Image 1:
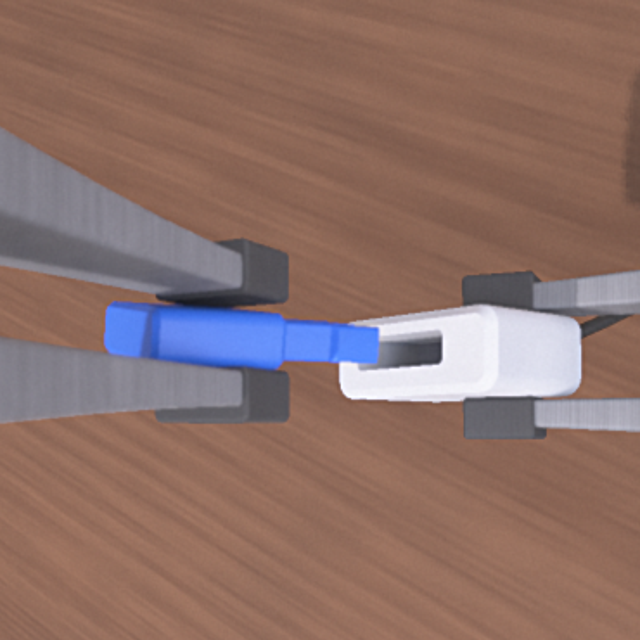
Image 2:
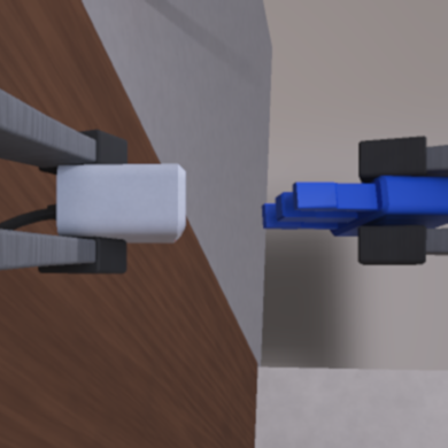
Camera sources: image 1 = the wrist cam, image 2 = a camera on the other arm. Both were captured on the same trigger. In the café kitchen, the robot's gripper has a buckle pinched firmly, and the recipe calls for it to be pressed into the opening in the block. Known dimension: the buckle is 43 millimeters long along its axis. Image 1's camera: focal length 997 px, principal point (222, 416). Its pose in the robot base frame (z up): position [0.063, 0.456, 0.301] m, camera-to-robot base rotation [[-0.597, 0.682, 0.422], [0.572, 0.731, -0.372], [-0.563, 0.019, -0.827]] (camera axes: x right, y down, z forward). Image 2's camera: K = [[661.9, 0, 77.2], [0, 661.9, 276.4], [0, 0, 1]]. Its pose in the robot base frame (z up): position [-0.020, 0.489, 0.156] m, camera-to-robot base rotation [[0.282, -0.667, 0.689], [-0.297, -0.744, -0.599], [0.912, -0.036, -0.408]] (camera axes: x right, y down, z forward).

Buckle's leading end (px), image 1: (348, 341)
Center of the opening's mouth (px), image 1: (398, 351)
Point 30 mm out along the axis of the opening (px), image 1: (290, 341)
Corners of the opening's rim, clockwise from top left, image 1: (357, 338), (442, 329), (442, 364), (357, 371)
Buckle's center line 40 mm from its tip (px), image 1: (144, 332)
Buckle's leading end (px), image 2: (278, 206)
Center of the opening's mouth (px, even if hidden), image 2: (182, 211)
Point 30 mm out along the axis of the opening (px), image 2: (300, 210)
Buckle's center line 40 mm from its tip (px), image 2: (428, 209)
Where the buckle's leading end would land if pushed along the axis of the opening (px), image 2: (183, 207)
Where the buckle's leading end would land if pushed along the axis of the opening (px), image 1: (430, 348)
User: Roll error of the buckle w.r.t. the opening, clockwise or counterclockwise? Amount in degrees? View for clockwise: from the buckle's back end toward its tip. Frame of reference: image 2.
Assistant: Clockwise, 10 deg
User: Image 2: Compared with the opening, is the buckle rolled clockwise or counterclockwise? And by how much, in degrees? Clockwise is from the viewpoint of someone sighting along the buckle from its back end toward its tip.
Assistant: Clockwise, 10 deg
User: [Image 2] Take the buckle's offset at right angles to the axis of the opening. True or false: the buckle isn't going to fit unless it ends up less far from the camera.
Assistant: False
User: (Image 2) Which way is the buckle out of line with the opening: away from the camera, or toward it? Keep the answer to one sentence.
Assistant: It is out of line toward the camera.
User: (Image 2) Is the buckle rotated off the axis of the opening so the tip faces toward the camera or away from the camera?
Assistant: Toward
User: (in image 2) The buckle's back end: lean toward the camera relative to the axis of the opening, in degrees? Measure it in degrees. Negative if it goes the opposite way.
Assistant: -14
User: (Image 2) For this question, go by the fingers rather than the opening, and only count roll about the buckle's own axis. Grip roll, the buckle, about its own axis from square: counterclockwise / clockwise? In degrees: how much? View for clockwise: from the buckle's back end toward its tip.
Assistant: Clockwise, 10 deg
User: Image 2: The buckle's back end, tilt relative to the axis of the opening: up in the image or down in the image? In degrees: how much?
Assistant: Down, 1 deg
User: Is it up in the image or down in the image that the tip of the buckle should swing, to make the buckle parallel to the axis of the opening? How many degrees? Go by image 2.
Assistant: Down, 1 deg
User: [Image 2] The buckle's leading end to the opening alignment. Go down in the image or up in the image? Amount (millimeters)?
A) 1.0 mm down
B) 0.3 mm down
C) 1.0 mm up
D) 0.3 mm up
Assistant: A
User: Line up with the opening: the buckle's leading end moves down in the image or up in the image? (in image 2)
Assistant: Down
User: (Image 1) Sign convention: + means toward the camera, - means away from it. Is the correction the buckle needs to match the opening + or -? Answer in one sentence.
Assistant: The correction is -.
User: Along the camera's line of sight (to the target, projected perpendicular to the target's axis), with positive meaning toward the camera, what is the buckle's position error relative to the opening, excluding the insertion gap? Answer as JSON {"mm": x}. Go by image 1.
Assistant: {"mm": 8.5}
